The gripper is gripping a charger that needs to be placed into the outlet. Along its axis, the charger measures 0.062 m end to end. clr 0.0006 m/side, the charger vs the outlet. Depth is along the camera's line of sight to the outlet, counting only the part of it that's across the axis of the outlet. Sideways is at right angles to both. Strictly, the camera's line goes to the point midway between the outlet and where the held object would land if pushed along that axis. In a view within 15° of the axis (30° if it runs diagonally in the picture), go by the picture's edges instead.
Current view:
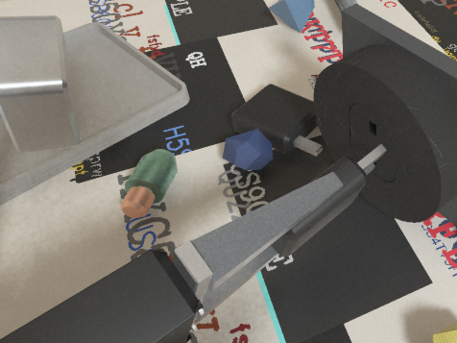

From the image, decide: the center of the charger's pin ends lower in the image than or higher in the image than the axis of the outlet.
Lower
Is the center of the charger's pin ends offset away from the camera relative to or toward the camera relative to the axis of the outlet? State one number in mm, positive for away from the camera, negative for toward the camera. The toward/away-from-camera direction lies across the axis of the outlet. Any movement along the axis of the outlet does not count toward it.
-4.6
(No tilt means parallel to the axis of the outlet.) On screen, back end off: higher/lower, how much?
Lower, 3°
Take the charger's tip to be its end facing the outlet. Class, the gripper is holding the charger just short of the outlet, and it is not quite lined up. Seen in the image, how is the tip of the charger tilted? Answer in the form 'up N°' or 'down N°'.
up 3°
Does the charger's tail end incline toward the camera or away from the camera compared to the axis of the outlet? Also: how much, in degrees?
Away, 4°
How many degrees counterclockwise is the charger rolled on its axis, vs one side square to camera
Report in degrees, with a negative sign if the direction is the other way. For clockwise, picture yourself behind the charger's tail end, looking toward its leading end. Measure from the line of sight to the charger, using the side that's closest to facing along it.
+7
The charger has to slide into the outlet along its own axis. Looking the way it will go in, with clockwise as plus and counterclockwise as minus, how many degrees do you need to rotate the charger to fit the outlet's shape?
-25°
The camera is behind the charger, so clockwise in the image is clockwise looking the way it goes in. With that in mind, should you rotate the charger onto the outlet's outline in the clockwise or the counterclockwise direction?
Rotate it in the counterclockwise direction.
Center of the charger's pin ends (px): [377, 157]
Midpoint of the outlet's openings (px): [372, 143]
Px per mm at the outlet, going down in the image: 2.0
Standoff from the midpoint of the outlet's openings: 4.8 mm
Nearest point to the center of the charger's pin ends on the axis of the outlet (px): [365, 148]
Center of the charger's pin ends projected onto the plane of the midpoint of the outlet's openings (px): [384, 152]
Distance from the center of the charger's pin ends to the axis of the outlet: 8.3 mm
